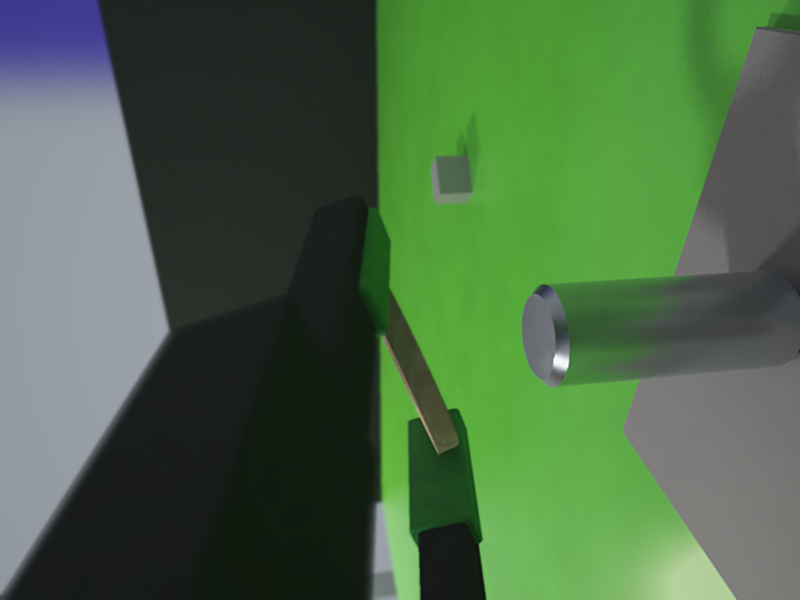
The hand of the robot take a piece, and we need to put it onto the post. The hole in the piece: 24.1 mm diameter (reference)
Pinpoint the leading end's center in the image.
(411, 345)
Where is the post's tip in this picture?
(537, 336)
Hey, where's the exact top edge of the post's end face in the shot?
(533, 294)
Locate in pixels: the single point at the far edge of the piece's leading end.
(405, 343)
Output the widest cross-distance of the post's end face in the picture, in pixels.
85
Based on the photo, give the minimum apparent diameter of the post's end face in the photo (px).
33
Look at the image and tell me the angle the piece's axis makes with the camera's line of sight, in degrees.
87
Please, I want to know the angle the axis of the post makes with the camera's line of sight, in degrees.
68
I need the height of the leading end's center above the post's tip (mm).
28
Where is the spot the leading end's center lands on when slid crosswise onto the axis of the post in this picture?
(411, 345)
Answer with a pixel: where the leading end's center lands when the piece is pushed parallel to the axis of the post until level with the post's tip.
(537, 336)
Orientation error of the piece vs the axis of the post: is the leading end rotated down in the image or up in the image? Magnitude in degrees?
21° up
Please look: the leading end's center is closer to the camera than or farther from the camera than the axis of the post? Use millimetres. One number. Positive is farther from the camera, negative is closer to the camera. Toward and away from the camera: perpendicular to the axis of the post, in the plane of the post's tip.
0
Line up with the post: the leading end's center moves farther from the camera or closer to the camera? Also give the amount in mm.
0 mm
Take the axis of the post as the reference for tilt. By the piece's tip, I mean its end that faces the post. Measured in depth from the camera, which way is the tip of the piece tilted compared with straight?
Toward the camera
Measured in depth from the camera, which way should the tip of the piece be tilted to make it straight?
Away from the camera
